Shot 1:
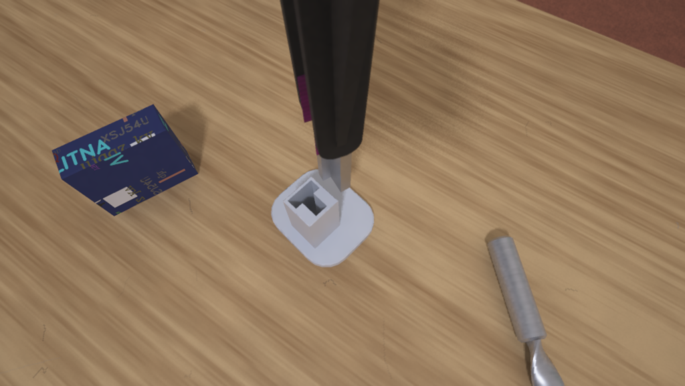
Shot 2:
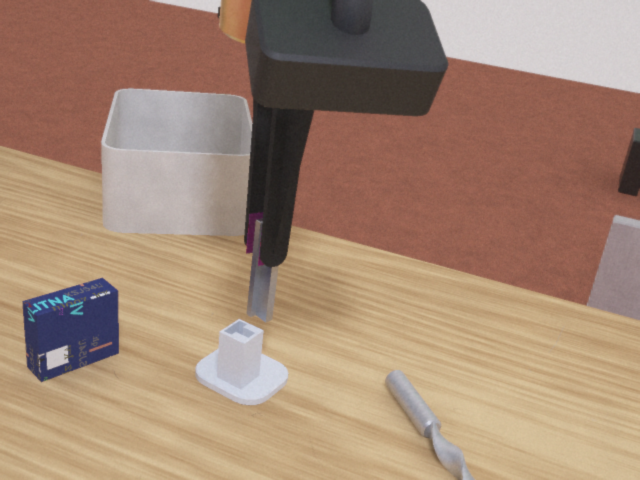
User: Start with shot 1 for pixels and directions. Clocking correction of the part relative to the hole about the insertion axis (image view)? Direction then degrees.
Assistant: CCW 14.3 deg
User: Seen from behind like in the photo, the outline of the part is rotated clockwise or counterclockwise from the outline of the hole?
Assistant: clockwise
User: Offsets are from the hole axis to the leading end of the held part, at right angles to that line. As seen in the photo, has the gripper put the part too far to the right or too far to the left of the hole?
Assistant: It has put it too far to the right.
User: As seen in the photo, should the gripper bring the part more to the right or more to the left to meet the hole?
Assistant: It should bring it more to the left.
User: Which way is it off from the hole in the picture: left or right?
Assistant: Right
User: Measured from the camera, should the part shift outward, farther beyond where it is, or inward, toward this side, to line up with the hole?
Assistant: Inward
